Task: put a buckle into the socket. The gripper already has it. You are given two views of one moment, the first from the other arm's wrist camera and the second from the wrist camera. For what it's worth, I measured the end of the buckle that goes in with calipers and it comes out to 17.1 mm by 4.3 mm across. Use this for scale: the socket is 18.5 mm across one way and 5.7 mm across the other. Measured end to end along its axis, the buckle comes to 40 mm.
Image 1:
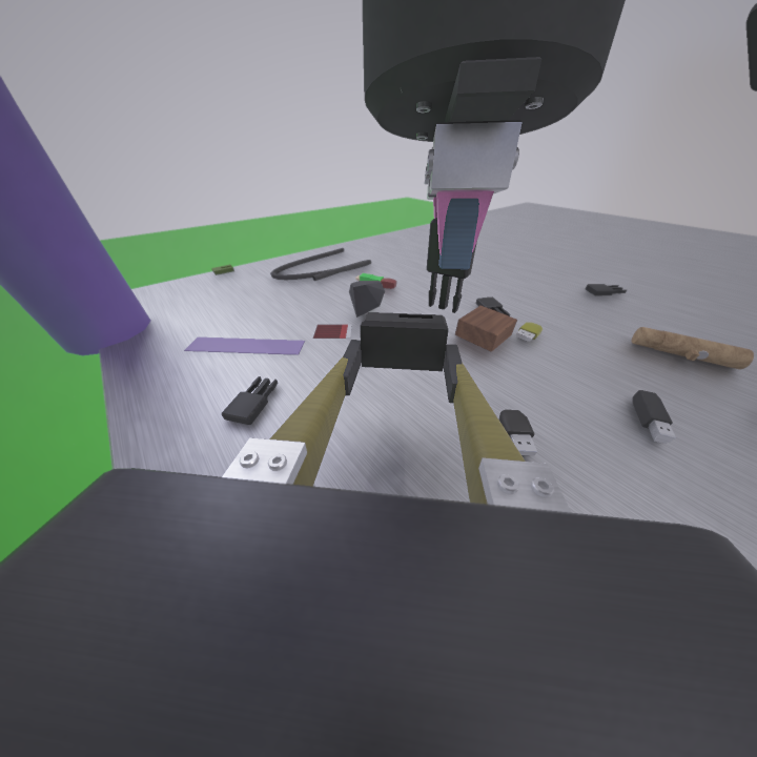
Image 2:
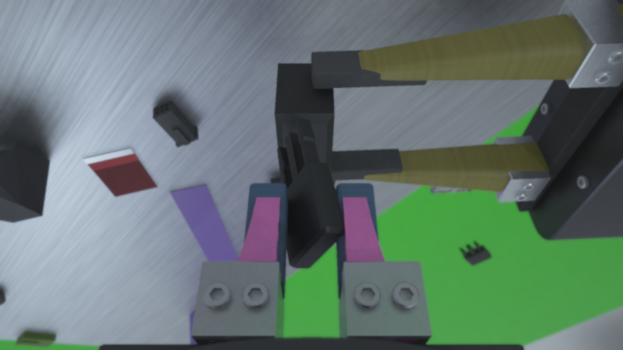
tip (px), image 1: [442, 308]
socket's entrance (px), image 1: [415, 316]
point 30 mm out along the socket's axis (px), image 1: [420, 255]
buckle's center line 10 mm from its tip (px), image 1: [445, 289]
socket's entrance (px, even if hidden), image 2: [297, 152]
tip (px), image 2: [292, 135]
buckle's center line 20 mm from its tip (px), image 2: [303, 187]
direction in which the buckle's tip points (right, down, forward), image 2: [-0.18, -0.79, 0.58]
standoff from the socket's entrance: 4.7 mm
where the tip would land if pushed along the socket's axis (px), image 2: [293, 124]
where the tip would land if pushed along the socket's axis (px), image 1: [441, 316]
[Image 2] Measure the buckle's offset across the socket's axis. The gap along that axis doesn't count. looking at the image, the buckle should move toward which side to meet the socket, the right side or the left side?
the right side
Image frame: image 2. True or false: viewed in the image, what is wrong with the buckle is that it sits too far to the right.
False
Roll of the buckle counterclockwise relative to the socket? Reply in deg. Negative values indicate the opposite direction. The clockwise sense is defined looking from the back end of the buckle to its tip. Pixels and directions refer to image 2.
-28
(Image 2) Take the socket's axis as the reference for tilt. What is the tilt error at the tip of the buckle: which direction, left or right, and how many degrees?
Left, 10°
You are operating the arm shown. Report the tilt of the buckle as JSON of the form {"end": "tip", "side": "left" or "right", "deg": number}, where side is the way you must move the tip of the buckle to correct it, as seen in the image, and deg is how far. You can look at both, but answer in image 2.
{"end": "tip", "side": "right", "deg": 10}
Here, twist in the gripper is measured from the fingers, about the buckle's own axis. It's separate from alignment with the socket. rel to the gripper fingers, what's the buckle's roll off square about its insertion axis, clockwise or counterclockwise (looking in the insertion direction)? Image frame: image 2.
clockwise
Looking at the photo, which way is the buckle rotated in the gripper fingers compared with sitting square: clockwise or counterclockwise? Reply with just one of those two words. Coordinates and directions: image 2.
clockwise
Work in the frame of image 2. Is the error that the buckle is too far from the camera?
No
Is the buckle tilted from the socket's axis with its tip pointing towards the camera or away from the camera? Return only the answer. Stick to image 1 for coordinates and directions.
away
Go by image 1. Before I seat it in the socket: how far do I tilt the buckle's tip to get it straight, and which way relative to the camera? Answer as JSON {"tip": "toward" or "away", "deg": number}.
{"tip": "toward", "deg": 10}
